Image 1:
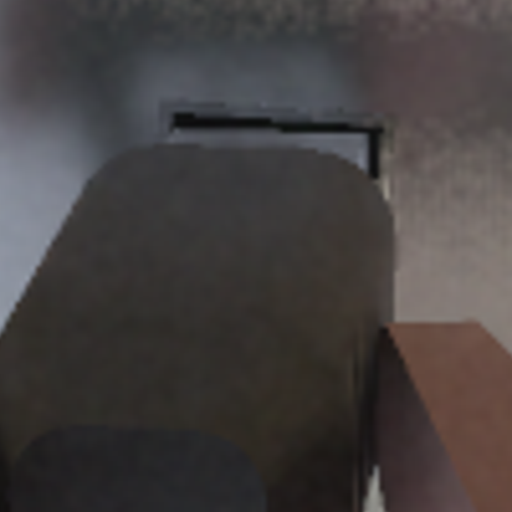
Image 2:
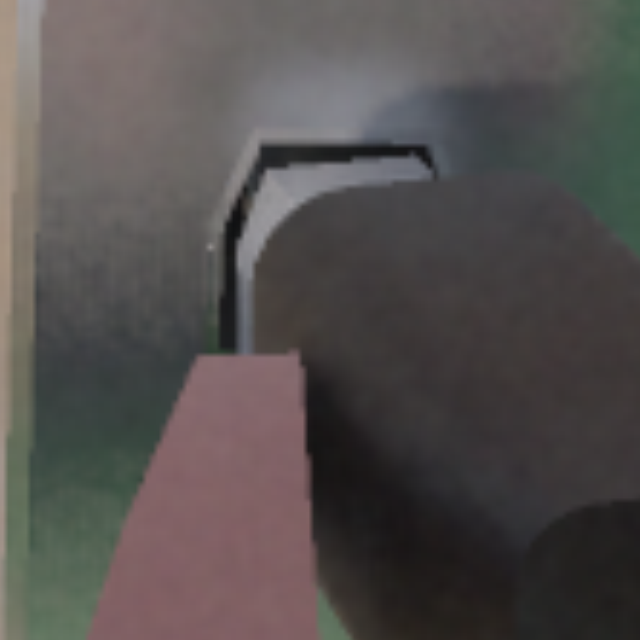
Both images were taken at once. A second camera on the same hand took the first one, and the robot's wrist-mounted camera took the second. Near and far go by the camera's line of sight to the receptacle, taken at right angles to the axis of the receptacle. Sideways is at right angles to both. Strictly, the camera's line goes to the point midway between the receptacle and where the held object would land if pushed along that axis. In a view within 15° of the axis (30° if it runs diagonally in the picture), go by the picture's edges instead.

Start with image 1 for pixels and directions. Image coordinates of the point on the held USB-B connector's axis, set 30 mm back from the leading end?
(168, 473)
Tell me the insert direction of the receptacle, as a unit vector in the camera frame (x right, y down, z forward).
[0.08, -0.41, 0.91]
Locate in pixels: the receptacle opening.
(268, 212)
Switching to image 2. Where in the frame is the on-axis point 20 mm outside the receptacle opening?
(406, 432)
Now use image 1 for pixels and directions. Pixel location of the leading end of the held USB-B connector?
(268, 215)
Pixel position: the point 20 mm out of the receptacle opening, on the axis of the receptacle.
(278, 373)
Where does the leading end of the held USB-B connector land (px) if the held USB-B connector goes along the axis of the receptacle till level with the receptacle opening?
(268, 210)
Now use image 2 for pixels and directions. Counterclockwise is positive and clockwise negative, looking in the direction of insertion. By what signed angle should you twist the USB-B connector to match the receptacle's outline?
-5°
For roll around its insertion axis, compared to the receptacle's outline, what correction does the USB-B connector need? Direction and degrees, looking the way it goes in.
Clockwise 5°
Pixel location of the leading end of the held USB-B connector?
(340, 256)
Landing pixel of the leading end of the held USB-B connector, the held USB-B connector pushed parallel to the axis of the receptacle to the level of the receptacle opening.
(339, 251)
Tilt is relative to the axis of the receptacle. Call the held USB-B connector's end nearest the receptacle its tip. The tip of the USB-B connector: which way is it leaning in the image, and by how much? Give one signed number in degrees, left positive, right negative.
7°
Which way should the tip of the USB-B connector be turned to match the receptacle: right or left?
Right
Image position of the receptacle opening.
(339, 248)
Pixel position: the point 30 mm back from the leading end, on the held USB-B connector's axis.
(579, 548)
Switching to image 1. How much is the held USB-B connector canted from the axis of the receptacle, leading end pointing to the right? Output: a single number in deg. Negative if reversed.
8
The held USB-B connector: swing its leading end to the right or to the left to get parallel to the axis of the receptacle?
left
